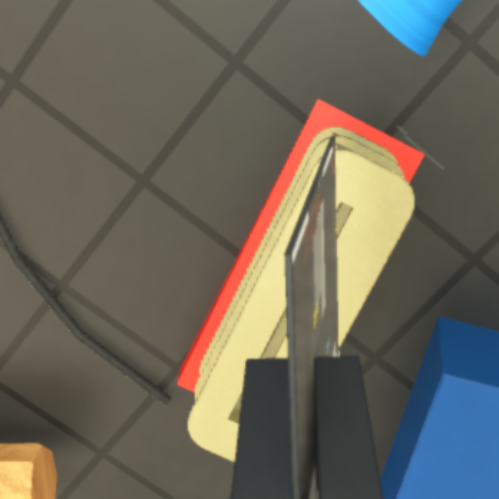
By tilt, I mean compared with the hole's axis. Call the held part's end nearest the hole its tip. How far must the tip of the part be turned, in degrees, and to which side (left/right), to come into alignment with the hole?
5 degrees, left
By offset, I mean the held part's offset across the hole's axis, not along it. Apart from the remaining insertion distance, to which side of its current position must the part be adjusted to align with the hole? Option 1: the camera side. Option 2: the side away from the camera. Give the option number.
2
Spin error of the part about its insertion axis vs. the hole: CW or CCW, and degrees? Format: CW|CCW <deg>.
CCW 28
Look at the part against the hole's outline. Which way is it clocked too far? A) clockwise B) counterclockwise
B
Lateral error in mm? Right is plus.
10.1 mm
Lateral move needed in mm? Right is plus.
-10.1 mm
